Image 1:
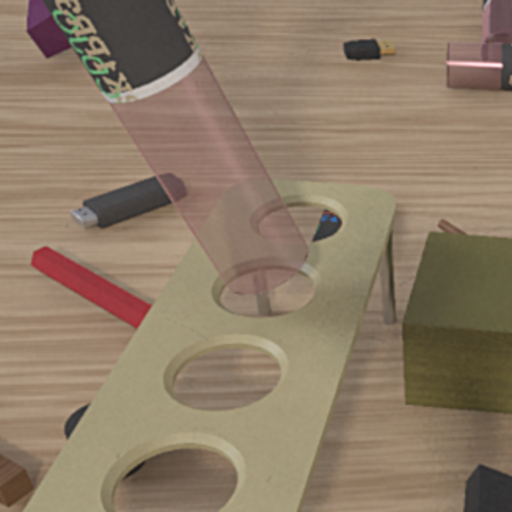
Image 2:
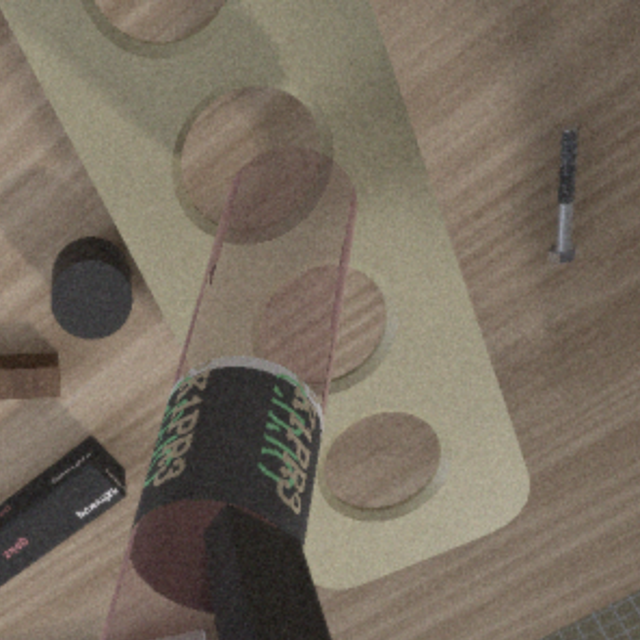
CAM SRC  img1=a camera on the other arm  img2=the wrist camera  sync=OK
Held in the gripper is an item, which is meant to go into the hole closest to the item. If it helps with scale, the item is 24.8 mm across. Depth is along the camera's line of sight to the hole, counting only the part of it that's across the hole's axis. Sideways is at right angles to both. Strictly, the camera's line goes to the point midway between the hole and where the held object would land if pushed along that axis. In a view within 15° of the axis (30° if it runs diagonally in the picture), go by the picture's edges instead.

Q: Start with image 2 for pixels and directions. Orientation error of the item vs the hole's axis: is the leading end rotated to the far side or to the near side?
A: near side
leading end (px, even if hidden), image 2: [291, 206]
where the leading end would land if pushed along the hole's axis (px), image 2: [283, 186]
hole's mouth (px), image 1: [267, 286]
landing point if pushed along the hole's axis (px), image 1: [273, 300]
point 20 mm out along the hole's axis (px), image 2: [265, 199]

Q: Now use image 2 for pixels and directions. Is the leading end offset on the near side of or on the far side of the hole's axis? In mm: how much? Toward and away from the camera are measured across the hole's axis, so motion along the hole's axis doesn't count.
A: 6.7 mm to the far side

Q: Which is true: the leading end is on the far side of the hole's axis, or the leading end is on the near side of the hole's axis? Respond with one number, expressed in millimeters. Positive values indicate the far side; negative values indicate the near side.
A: 6.7
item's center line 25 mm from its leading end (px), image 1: [225, 194]

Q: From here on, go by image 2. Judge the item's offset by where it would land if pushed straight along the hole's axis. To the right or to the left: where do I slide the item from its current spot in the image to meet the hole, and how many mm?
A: To the left, 4.0 mm

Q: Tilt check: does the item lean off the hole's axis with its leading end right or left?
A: right

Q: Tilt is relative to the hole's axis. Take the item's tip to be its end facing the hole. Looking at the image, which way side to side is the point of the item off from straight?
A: Right
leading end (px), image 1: [268, 267]
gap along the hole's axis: 11.1 mm
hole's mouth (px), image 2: [252, 164]
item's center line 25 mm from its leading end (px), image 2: [273, 286]
